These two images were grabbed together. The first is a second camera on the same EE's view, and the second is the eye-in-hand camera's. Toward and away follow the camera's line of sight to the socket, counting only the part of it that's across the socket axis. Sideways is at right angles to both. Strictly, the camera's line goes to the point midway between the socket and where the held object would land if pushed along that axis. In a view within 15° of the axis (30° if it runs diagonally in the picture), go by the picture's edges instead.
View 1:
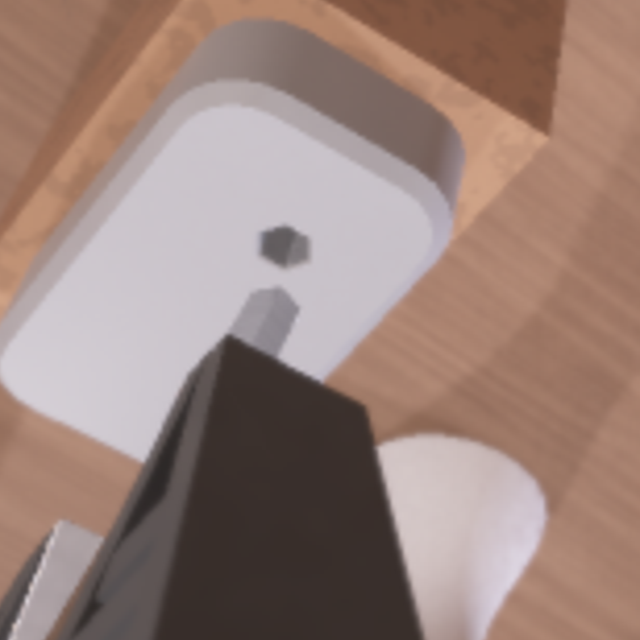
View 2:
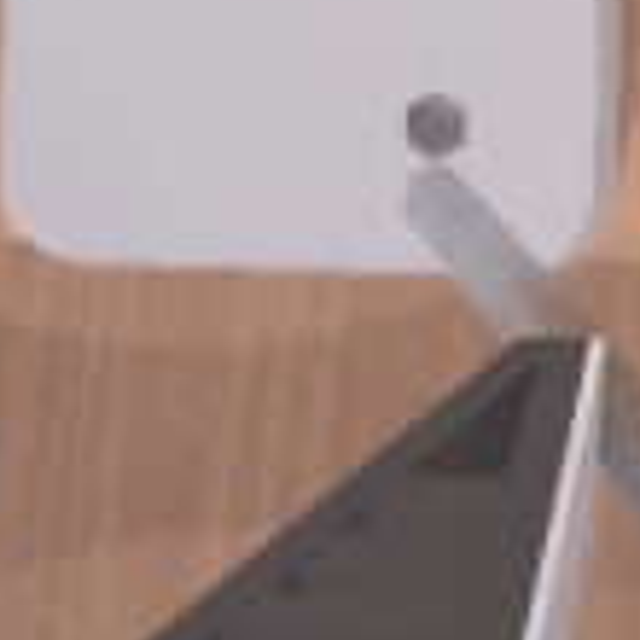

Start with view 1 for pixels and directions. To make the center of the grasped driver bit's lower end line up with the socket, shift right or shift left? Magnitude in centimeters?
0.06 cm left
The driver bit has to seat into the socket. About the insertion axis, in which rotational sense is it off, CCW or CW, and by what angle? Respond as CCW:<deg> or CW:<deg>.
CW:16
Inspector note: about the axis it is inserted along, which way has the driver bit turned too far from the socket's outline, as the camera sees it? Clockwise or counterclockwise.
clockwise
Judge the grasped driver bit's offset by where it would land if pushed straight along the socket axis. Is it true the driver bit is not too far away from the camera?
Yes
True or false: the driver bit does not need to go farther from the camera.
False
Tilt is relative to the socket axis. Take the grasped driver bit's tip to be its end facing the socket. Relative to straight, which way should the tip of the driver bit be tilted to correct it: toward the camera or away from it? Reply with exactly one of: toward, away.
toward
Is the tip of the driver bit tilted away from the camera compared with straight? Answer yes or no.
yes
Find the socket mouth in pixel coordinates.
[284, 247]
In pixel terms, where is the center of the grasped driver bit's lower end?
[271, 312]
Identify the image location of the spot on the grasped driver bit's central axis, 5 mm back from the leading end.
[260, 332]
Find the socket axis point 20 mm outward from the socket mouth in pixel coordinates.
[222, 437]
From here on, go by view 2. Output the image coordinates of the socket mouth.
[435, 126]
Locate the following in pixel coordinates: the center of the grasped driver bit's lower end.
[433, 195]
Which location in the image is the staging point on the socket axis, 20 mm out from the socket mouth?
[369, 292]
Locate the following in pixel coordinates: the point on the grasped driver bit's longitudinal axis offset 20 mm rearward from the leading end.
[517, 294]
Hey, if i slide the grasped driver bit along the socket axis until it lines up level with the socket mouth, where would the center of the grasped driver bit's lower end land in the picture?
[458, 128]
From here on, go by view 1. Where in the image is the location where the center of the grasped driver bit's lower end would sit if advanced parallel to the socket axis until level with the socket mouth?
[295, 236]
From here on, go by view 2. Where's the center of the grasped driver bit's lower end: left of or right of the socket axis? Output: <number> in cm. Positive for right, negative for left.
0.15
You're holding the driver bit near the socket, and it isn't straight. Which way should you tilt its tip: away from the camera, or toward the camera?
toward
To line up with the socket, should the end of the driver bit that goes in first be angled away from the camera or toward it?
toward
